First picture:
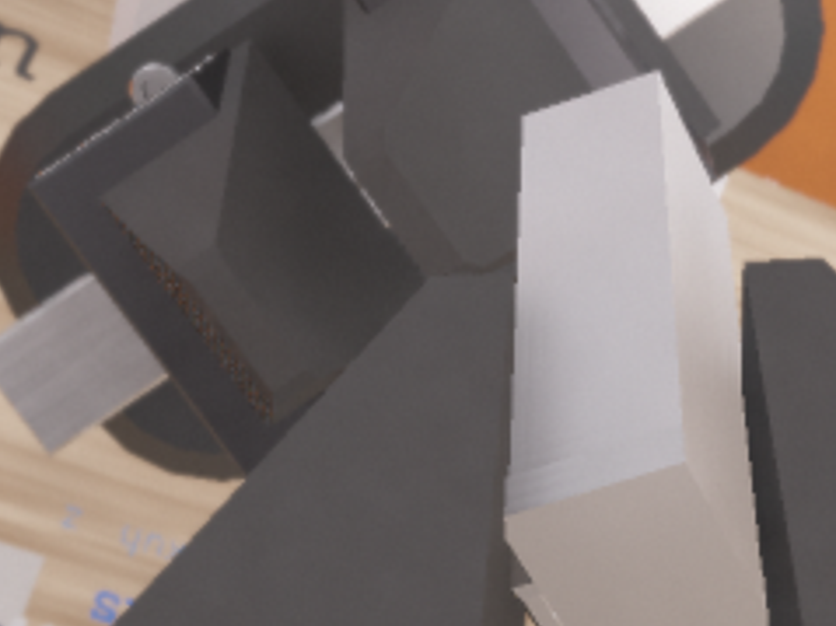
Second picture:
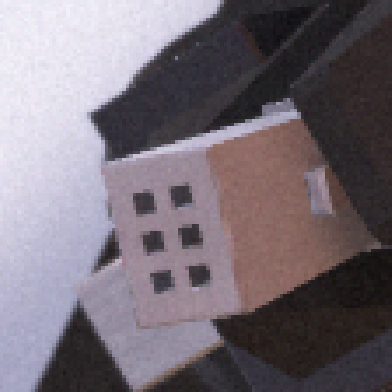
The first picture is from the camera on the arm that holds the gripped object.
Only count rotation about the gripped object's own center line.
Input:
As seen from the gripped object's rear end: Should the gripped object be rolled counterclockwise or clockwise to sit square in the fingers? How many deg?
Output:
Clockwise, 20°
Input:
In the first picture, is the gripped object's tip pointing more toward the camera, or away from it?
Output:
Away
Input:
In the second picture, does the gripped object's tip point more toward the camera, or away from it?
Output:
Toward
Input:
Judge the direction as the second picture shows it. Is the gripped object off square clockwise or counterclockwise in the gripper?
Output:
Clockwise
